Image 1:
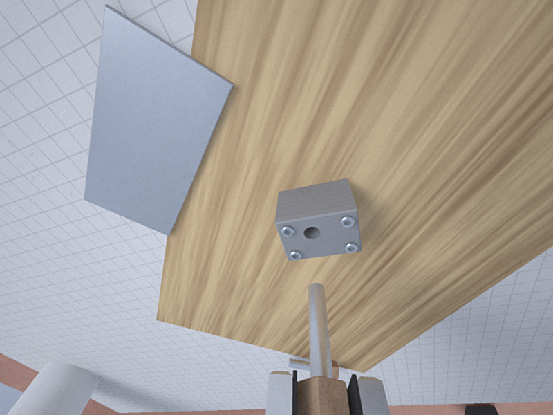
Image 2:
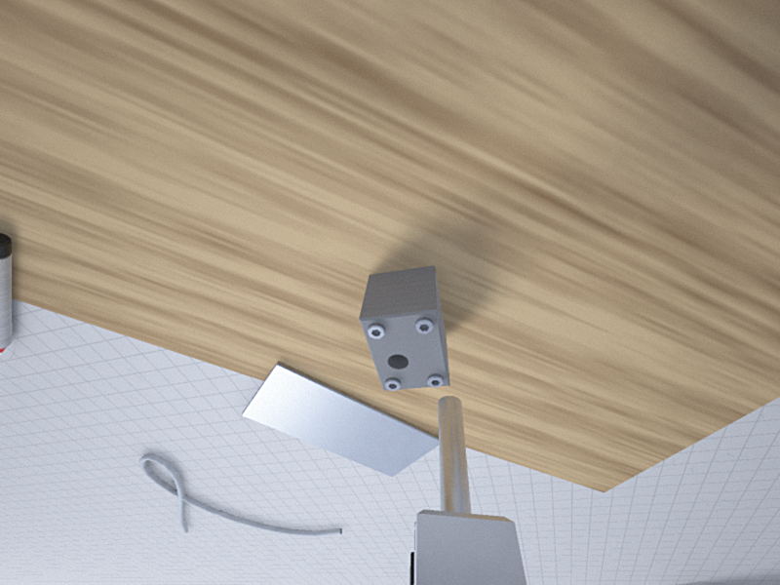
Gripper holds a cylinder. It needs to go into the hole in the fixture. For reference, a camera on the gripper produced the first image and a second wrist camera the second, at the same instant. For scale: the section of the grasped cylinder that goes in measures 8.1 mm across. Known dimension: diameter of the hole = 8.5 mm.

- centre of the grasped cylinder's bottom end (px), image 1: [316, 288]
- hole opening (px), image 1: [312, 233]
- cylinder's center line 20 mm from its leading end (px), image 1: [318, 327]
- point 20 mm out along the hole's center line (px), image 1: [314, 262]
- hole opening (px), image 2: [398, 361]
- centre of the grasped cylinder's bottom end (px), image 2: [449, 403]
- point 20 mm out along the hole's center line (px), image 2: [394, 404]
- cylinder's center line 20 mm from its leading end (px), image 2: [452, 459]
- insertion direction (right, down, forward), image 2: [0.08, -0.58, 0.81]
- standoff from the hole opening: 19.3 mm
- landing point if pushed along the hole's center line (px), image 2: [446, 361]
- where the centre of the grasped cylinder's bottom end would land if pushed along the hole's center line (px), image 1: [314, 258]
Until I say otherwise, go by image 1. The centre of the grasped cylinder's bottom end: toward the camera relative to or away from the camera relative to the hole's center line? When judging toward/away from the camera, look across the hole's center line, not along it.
away
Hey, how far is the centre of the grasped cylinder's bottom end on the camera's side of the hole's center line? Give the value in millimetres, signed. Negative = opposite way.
-19.0
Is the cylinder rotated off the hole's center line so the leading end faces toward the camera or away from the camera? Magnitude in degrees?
away, 1 degree
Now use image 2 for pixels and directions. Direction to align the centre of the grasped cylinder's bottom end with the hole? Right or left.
left
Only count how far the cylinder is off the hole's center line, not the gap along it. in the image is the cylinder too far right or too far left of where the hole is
too far right
